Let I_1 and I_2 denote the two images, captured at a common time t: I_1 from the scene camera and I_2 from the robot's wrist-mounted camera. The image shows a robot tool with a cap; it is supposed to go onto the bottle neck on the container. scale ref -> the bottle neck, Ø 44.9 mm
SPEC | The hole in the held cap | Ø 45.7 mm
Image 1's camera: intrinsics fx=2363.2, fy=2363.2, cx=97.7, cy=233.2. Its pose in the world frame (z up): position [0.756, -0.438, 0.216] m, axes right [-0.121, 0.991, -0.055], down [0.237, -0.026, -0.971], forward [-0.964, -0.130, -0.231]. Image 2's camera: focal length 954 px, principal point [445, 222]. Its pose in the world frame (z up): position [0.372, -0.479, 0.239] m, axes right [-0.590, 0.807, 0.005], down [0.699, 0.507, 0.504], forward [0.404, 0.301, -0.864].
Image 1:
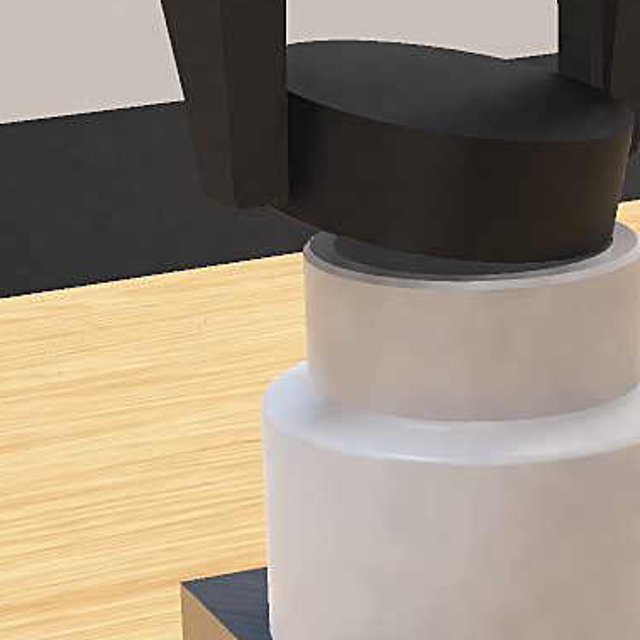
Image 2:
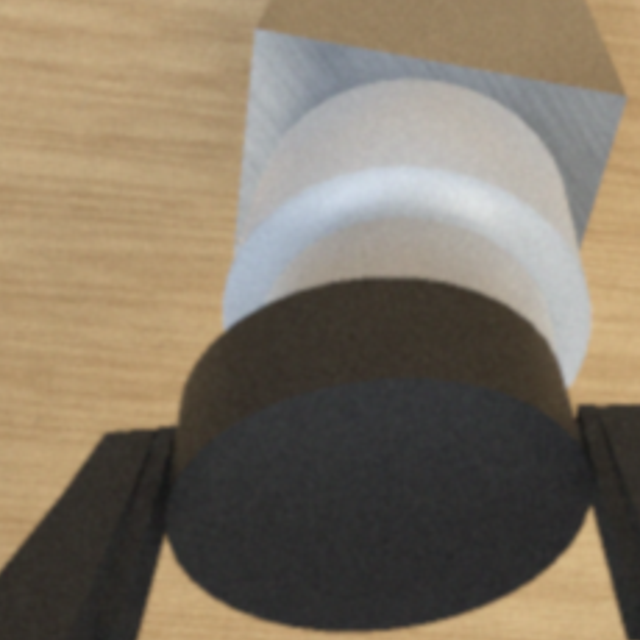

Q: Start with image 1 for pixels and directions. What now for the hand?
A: Tilt the cap's rear end 10 degrees left and 3 degrees away from the camera, pivoting on its leading end. Move the cap 5.9 mm right and 2.5 mm toward the camera. Then slide it straight on.
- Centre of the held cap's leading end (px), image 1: [425, 201]
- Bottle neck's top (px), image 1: [471, 240]
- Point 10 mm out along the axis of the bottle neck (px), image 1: [470, 166]
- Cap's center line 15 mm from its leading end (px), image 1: [443, 93]
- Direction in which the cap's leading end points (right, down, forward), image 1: [-0.12, 0.95, 0.30]
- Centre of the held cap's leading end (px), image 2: [376, 417]
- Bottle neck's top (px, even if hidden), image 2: [402, 424]
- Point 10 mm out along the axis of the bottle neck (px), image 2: [400, 478]
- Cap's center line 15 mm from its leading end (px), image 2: [384, 516]
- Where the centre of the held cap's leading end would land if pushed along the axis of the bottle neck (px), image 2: [378, 393]
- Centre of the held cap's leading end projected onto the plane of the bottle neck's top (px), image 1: [426, 236]
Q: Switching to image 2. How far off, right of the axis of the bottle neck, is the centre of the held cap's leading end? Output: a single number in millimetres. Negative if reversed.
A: -3.6
